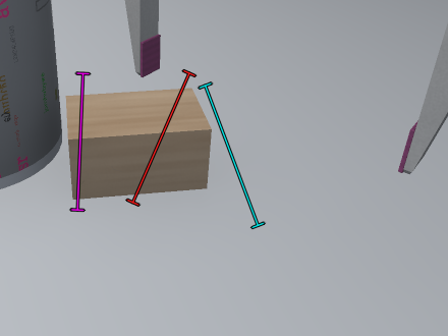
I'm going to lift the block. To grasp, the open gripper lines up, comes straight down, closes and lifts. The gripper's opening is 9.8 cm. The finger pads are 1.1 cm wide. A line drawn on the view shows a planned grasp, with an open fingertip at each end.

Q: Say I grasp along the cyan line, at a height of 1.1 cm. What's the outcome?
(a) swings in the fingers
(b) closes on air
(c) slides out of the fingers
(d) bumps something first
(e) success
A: b
